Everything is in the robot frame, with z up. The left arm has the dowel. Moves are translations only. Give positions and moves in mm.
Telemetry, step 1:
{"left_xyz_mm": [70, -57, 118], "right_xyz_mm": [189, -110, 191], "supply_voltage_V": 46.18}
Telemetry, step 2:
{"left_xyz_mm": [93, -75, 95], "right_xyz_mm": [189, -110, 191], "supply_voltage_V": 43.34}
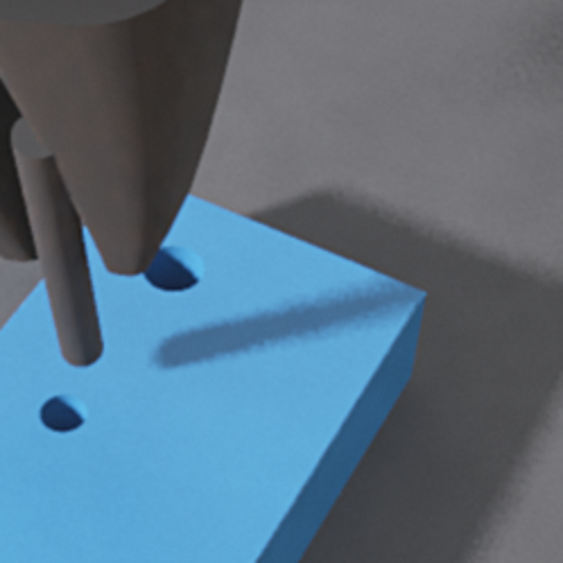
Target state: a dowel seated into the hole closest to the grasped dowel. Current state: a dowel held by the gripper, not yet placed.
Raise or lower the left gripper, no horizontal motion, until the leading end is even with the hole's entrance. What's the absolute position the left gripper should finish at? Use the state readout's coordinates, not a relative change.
[93, -75, 87]
